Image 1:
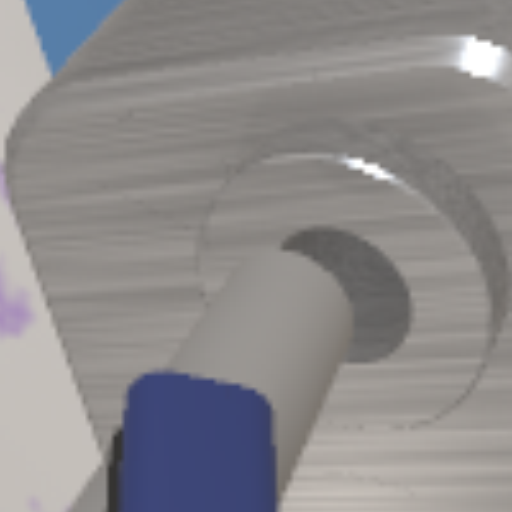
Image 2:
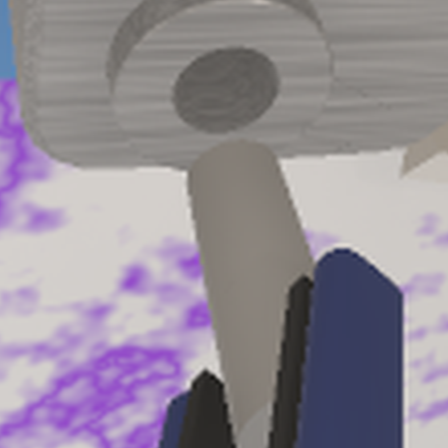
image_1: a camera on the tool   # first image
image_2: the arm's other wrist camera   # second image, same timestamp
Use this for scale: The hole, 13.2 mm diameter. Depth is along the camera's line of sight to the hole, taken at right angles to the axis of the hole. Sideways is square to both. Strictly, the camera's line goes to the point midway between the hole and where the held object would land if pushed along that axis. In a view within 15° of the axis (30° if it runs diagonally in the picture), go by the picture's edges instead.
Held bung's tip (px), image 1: [289, 309]
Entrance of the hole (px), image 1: [338, 296]
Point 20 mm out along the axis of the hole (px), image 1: [259, 444]
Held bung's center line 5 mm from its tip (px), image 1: [269, 345]
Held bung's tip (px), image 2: [233, 175]
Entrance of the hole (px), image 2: [226, 90]
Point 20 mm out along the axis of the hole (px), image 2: [259, 208]
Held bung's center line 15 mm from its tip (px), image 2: [258, 271]
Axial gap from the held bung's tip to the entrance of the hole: 9.5 mm
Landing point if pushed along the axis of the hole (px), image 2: [218, 121]
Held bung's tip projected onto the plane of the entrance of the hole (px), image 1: [325, 245]
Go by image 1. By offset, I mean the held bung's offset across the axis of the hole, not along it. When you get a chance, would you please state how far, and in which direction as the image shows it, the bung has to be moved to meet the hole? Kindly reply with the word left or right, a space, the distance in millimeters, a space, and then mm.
right 3.0 mm
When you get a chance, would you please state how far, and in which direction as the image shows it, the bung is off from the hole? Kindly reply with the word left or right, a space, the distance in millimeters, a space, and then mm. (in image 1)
left 3.0 mm
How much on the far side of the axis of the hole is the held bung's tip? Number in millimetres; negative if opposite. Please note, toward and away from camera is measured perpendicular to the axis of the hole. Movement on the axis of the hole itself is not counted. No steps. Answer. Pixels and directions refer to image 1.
-3.8
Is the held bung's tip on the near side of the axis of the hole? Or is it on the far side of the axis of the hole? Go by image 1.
Near side
